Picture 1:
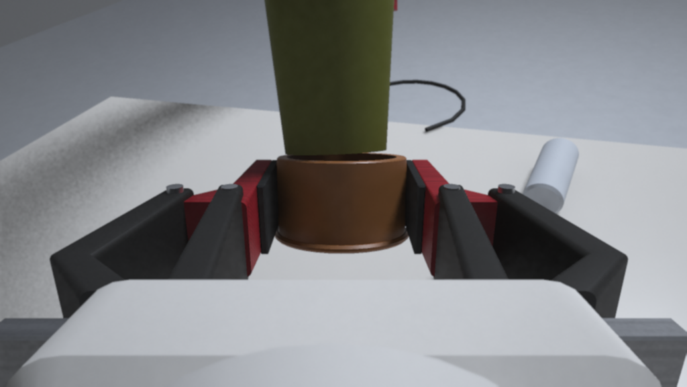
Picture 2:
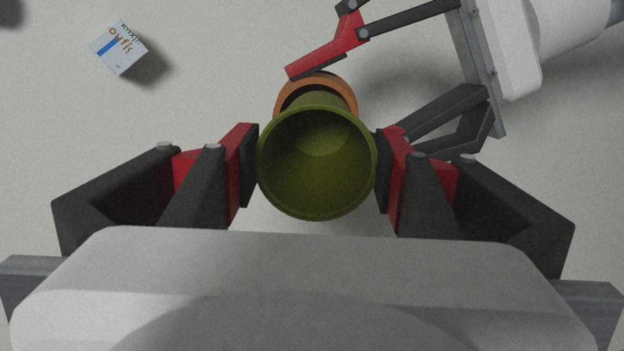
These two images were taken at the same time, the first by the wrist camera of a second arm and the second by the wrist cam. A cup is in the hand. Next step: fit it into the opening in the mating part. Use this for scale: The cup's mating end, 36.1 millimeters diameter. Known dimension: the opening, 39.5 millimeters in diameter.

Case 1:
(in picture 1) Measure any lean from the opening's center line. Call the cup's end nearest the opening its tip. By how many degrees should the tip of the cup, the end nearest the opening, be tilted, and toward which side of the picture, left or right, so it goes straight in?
2° to the left
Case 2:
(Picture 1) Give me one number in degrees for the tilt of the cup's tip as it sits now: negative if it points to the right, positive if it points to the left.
-2°
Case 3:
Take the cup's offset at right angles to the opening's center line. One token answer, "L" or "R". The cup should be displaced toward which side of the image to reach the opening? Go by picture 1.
R
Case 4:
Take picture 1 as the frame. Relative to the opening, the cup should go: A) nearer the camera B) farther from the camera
B
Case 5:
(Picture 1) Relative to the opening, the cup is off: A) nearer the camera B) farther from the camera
A
